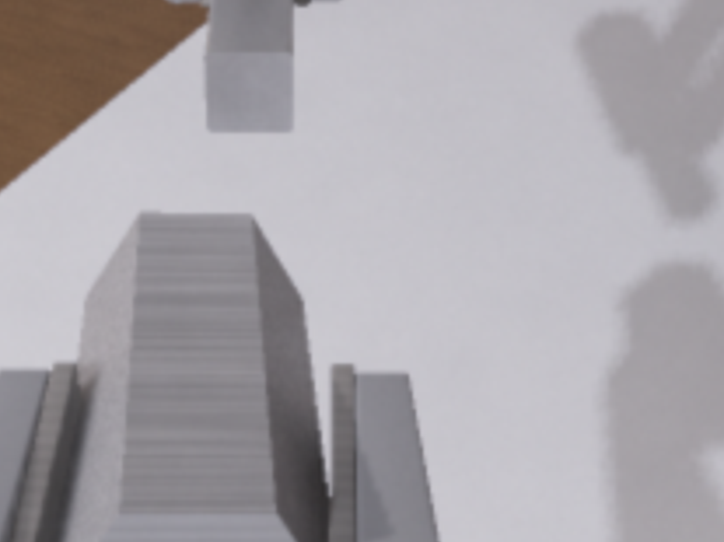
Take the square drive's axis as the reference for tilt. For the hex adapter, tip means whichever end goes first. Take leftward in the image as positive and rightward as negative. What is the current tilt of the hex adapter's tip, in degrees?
3°

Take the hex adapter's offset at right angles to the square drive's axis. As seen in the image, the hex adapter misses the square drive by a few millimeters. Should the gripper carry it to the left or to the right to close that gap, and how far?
To the right, 4.1 mm

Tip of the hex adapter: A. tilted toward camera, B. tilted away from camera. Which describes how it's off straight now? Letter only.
B

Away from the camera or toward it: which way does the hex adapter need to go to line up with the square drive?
toward

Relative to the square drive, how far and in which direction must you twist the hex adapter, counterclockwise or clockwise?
Twist it 3° counterclockwise.

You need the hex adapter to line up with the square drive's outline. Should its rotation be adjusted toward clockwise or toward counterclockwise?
It should be adjusted toward counterclockwise.
